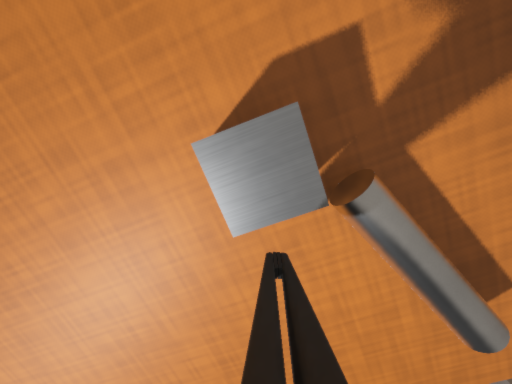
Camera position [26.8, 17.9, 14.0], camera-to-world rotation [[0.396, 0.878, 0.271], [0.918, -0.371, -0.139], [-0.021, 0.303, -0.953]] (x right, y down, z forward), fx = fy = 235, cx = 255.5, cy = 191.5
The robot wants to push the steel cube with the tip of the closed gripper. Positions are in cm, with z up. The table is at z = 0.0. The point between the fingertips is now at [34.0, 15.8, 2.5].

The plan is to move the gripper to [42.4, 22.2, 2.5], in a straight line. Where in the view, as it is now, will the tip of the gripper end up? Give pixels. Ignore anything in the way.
[423, 330]

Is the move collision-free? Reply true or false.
true
